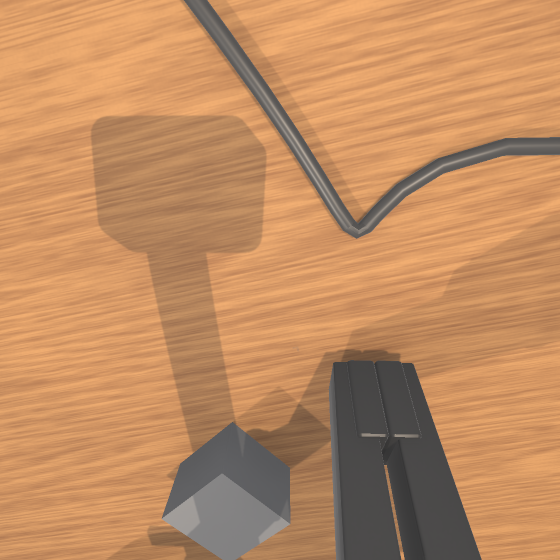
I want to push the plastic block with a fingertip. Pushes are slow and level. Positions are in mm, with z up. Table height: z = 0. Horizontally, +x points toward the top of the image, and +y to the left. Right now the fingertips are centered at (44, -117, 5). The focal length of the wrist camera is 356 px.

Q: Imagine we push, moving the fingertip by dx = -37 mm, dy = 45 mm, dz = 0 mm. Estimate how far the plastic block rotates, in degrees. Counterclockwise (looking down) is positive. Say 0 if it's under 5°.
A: 23

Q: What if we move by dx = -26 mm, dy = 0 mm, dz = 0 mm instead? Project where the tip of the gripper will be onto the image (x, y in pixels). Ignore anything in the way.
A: (362, 440)

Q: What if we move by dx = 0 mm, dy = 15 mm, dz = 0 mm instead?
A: (323, 376)
